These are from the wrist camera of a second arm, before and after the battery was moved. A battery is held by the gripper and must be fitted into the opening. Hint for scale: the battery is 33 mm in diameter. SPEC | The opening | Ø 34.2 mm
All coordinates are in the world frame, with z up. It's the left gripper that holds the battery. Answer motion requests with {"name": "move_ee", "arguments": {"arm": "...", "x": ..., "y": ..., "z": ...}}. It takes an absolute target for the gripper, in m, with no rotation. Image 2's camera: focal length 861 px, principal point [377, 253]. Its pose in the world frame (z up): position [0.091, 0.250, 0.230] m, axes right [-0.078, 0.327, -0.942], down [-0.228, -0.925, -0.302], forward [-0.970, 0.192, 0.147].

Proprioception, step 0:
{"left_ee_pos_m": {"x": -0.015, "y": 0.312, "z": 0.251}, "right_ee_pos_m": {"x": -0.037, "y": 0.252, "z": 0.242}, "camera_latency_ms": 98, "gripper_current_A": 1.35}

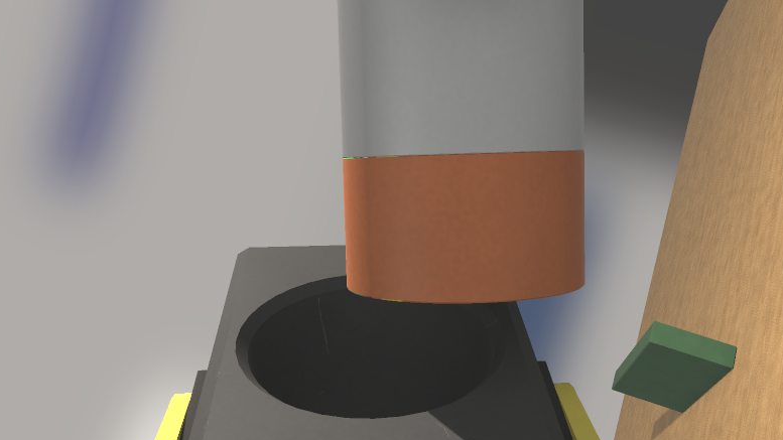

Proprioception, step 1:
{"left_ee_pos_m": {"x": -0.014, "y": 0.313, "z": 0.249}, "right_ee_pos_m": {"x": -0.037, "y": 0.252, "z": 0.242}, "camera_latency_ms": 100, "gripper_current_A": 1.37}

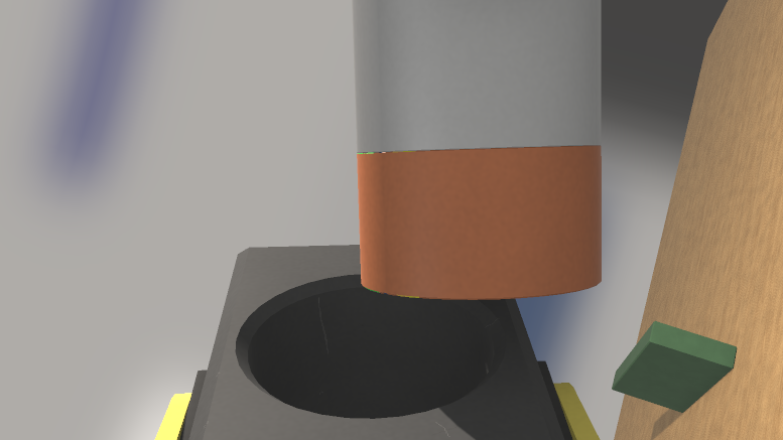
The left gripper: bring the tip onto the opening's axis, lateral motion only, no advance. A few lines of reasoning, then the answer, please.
Now at {"x": -0.014, "y": 0.313, "z": 0.249}
Move by {"x": 0.004, "y": -0.007, "z": 0.013}
x: -0.014 + 0.004 = -0.010
y: 0.313 - 0.007 = 0.306
z: 0.249 + 0.013 = 0.262
So: {"name": "move_ee", "arguments": {"arm": "left", "x": -0.010, "y": 0.306, "z": 0.262}}
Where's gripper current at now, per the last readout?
1.37 A
